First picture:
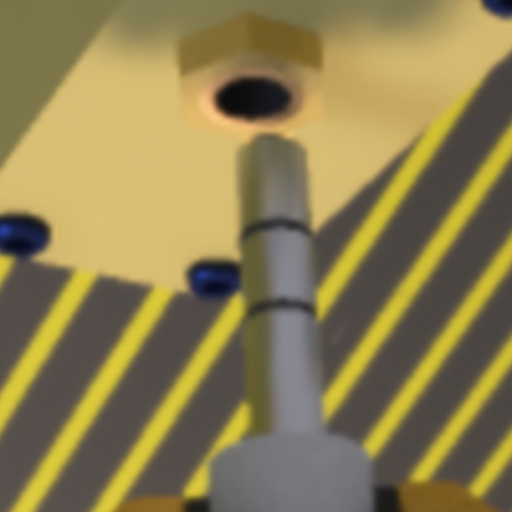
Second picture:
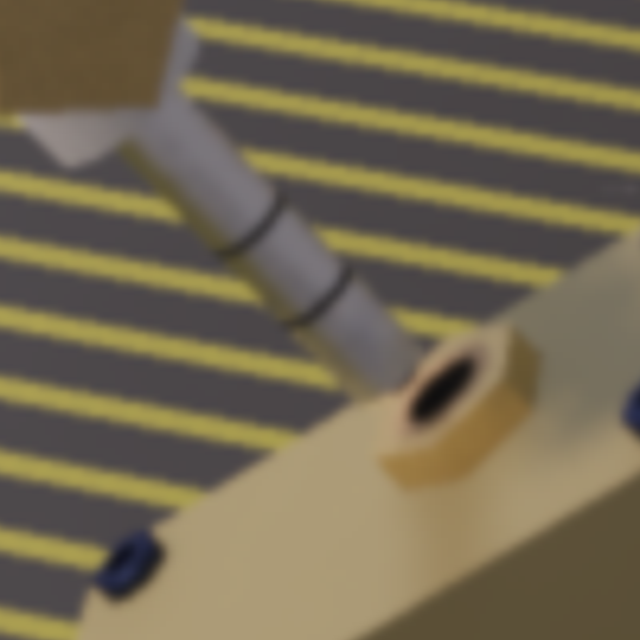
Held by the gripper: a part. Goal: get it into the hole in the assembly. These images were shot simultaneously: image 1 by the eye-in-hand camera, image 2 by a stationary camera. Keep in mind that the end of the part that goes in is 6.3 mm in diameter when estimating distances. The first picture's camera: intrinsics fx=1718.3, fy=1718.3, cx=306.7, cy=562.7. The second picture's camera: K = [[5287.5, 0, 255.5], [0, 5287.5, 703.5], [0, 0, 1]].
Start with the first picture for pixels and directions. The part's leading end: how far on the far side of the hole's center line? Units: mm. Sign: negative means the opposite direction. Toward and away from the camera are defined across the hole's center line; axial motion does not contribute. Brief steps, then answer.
The first picture: leading end at (270, 146), hole at (252, 99)
The second picture: leading end at (396, 382), hole at (441, 390)
Let g be the gap along the axis, d the offset away from the first picture's camera, and s the offset to the right in the first picture
s ≈ 1.4 mm
In the first picture it looks 4.1 mm out along the axis: 0.83 g + 0.56 d = 4.1
In the second picture it looks -2.0 mm across the axis (right is positive): -1.0 d + 0.05 s = -2.0
Solving: g = 3.5 mm, d = 2.1 mm
So: 2.1
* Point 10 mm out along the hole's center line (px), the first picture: (257, 199)
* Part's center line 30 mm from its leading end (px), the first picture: (288, 464)
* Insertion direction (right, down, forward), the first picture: [-0.06, -0.94, 0.32]
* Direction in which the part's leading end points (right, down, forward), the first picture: [-0.06, -0.94, 0.32]
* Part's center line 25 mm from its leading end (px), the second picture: (174, 145)
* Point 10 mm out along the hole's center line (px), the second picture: (354, 297)
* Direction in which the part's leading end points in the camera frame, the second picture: [0.64, 0.65, 0.41]
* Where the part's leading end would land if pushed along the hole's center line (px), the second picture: (426, 414)
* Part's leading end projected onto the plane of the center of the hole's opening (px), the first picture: (268, 111)
